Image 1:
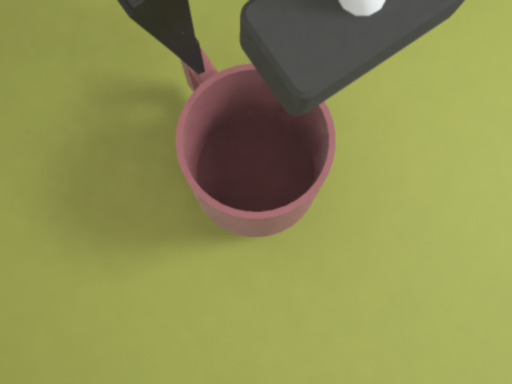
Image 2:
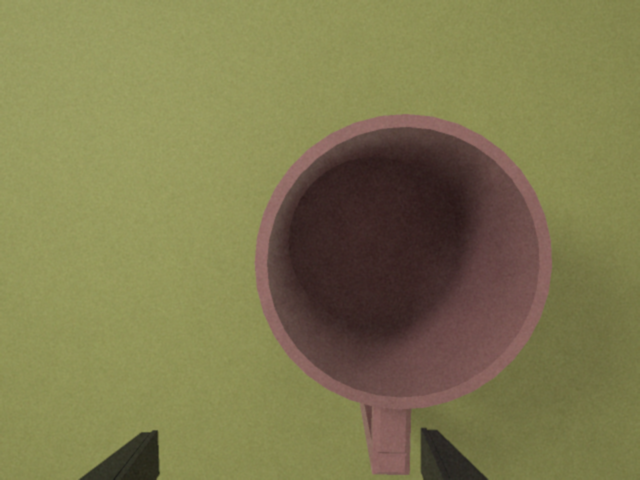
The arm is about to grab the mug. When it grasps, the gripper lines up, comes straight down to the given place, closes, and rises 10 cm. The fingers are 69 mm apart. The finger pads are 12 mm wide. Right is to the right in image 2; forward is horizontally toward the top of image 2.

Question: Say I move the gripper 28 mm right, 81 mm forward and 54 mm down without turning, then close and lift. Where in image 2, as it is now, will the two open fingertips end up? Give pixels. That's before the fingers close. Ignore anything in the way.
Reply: (281, 161) and (473, 159)

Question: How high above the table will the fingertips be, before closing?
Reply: 48 mm

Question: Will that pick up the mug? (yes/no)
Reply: no
